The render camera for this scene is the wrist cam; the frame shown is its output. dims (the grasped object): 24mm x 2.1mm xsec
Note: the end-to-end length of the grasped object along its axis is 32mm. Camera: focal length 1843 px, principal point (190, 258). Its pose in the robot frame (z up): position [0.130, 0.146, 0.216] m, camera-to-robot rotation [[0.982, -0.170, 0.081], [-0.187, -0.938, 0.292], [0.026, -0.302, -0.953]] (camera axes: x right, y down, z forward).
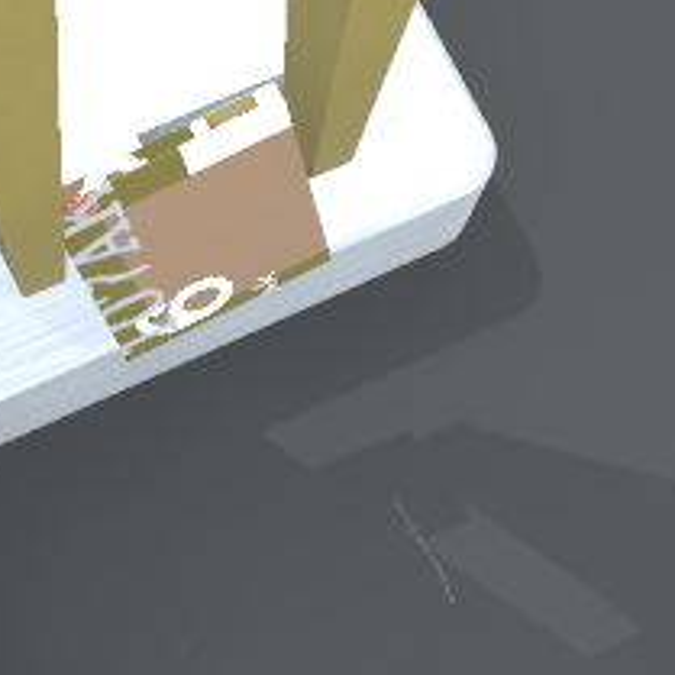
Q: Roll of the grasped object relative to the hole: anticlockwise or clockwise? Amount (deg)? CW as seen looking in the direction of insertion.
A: 0°

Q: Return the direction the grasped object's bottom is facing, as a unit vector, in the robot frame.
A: [0.19, -0.22, -0.96]

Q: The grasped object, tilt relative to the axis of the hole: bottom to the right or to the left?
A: right

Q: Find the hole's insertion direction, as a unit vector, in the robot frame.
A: [0.00, 0.00, -1.00]

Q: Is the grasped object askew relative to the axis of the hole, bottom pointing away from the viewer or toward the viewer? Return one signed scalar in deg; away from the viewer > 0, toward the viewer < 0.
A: -9

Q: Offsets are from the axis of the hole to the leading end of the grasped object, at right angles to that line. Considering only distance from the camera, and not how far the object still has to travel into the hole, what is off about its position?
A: It is too close to the camera

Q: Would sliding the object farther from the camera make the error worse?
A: No
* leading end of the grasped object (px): (226, 303)
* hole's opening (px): (246, 105)
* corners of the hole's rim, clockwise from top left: (136, 134), (340, 48), (356, 77), (150, 165)
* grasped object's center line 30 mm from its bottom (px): (165, 158)
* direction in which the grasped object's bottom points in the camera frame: [0.20, 0.47, 0.86]
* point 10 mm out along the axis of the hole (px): (251, 70)
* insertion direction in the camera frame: [-0.03, 0.30, 0.95]
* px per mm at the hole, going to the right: 8.8
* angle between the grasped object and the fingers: 12°

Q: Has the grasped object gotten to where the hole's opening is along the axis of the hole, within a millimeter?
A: no
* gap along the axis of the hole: 8 mm
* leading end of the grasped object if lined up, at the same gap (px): (250, 79)
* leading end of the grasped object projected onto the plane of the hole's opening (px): (223, 323)
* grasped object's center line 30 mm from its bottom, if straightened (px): (241, 210)
